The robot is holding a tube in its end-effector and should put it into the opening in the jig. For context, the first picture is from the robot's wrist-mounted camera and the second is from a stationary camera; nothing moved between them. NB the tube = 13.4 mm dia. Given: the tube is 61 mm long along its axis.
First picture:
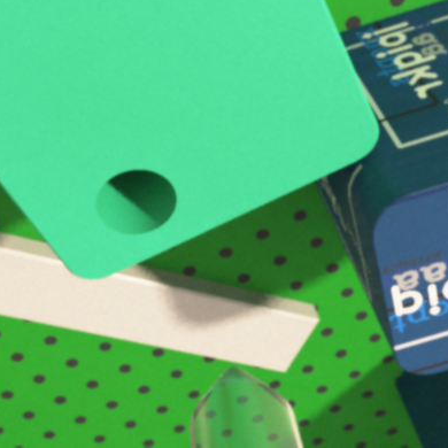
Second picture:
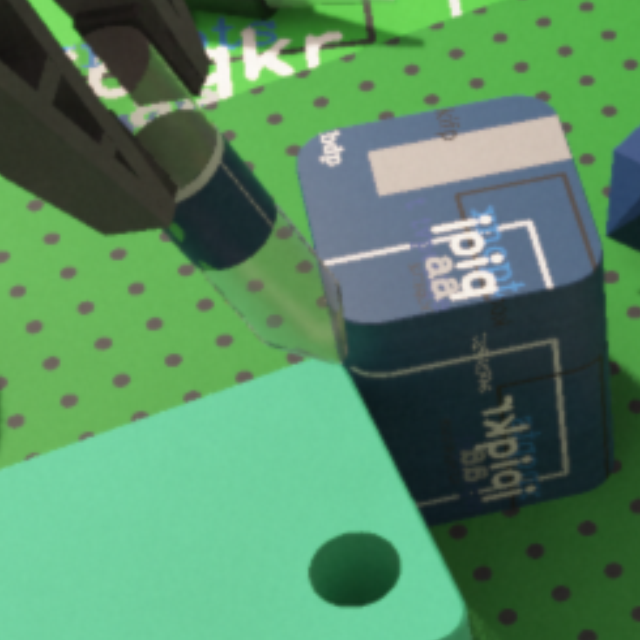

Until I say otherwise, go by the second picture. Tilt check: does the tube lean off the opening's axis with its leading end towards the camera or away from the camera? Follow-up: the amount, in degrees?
away, 1 degree

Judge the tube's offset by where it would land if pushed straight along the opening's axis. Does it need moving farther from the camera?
No.

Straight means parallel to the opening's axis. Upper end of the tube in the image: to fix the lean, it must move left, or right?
right

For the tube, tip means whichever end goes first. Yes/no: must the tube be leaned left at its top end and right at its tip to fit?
no

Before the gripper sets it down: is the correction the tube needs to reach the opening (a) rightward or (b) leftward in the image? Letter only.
b
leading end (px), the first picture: (234, 377)
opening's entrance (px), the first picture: (136, 202)
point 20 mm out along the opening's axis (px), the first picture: (148, 279)
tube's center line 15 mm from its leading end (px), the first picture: (244, 442)
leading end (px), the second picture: (336, 354)
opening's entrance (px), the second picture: (355, 569)
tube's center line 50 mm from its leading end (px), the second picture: (149, 132)
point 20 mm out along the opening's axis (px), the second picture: (335, 492)
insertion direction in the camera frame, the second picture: [0.01, 0.55, 0.83]
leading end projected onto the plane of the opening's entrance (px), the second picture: (373, 516)
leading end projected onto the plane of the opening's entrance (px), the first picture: (192, 206)
